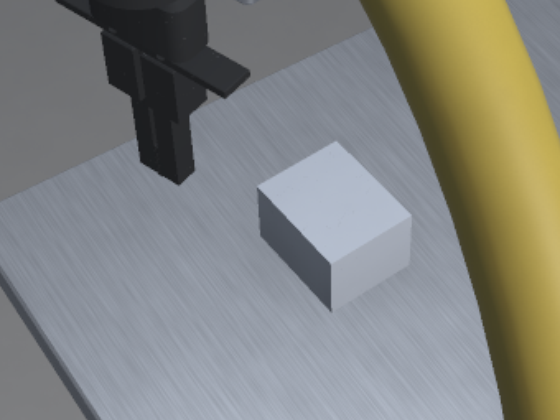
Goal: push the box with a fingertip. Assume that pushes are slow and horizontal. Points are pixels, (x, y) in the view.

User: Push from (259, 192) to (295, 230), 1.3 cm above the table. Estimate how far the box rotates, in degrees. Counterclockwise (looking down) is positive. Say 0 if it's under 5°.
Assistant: 20
